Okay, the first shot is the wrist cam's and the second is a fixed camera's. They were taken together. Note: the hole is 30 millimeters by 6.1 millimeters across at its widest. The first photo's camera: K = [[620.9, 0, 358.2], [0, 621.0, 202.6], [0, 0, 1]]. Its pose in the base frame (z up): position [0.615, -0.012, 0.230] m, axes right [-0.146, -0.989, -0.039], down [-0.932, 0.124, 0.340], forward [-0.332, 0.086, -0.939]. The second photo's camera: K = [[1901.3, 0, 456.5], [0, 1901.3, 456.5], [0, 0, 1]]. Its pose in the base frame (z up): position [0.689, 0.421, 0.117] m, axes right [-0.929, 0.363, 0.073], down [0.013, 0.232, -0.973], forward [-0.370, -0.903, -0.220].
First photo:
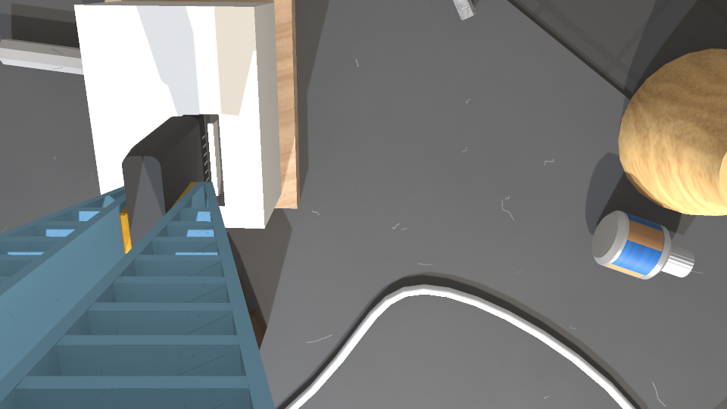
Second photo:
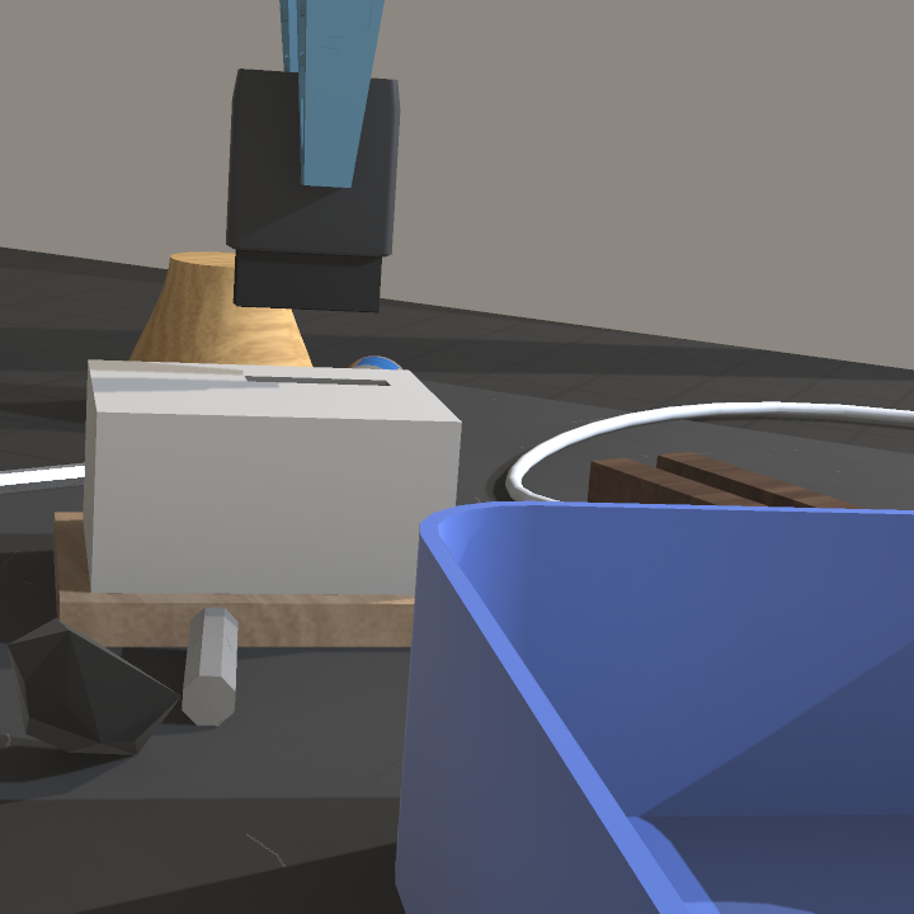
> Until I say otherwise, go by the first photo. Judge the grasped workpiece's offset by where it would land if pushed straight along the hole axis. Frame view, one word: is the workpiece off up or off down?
up

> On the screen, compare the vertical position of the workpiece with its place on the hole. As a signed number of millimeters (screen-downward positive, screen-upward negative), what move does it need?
+3 mm

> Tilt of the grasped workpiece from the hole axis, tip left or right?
left

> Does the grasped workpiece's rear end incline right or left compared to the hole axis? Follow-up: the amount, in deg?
right, 3°
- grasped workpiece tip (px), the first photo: (198, 164)
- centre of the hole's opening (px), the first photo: (212, 161)
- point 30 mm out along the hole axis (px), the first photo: (183, 192)
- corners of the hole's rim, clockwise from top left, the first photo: (198, 114), (218, 114), (224, 206), (206, 205)
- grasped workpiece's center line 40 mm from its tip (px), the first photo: (158, 214)
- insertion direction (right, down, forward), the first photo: [0.04, -0.34, 0.94]
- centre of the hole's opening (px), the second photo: (317, 380)
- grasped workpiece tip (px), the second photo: (306, 308)
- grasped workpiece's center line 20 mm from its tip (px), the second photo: (311, 210)
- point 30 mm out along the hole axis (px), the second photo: (326, 237)
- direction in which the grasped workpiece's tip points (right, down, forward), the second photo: [-0.06, 0.98, 0.17]
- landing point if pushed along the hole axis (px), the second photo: (302, 380)
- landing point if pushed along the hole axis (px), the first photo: (211, 151)

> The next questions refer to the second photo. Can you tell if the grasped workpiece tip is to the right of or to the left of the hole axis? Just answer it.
left
